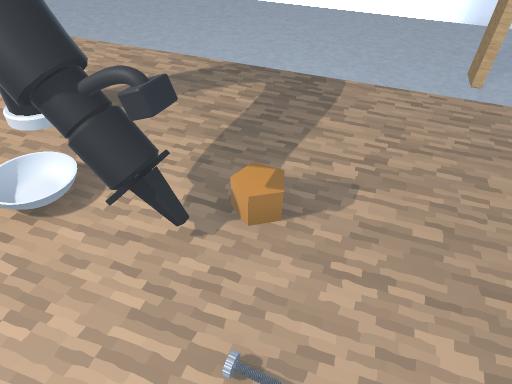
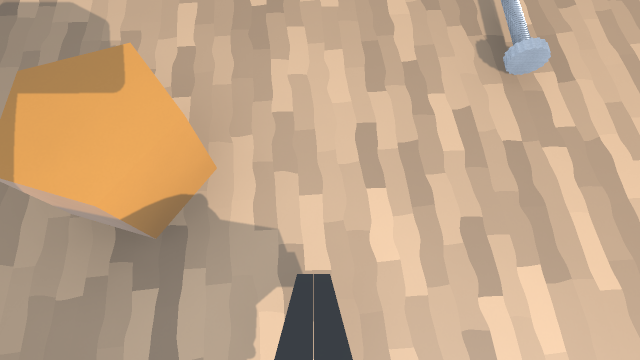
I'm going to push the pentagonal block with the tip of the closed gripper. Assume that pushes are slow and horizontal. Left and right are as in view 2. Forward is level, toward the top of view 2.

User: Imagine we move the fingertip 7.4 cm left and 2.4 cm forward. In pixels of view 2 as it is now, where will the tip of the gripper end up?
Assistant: (105, 217)

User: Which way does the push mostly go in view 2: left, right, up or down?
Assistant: left

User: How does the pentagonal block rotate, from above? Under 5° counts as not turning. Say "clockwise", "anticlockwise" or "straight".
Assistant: clockwise
